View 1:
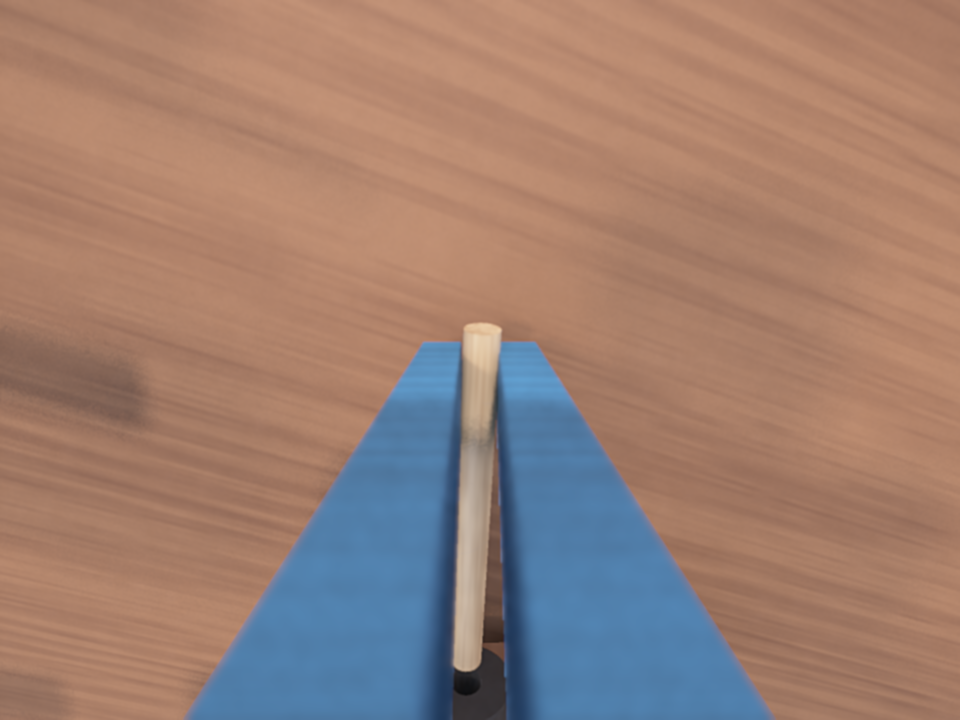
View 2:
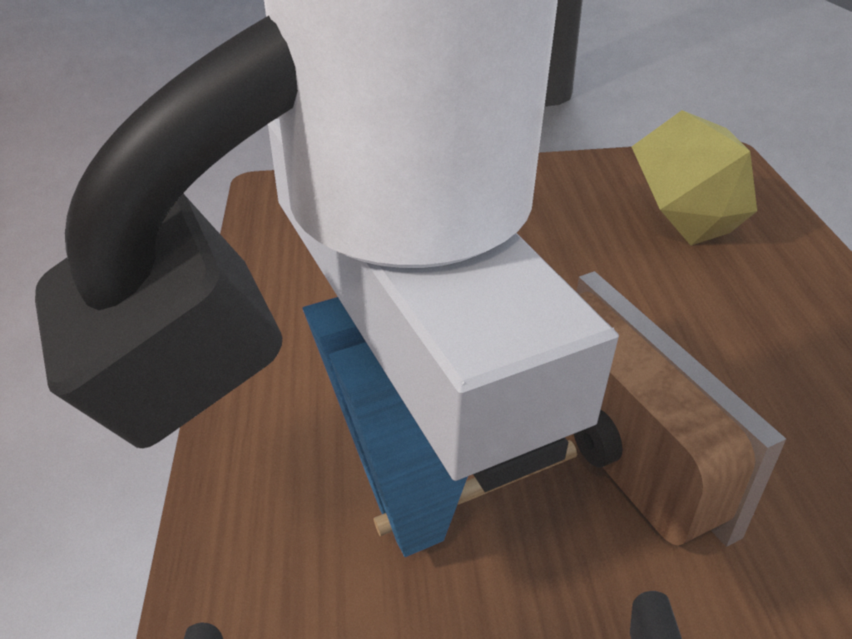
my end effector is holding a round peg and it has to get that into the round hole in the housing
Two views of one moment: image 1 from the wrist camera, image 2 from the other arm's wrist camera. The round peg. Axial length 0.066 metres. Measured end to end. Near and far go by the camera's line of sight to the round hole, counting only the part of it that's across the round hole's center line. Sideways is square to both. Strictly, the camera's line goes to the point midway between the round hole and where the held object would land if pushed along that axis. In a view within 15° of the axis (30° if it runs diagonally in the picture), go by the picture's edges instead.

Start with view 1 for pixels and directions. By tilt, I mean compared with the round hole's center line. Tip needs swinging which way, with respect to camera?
Away from the camera.
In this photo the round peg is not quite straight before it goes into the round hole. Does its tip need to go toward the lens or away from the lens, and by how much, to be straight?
Away from the lens, 2.5°
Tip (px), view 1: (466, 658)
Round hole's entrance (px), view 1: (466, 681)
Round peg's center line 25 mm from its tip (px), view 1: (471, 550)
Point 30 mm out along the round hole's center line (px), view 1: (464, 561)
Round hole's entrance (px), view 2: (588, 441)
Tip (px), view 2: (572, 448)
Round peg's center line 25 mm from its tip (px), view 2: (501, 477)
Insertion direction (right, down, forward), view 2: [0.90, -0.30, 0.33]
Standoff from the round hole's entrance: 6.3 mm
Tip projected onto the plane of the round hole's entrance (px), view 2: (588, 441)
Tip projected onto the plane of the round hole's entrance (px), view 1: (466, 681)
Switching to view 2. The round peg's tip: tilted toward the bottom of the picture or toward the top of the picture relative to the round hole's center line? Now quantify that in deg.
Down, 1.0°
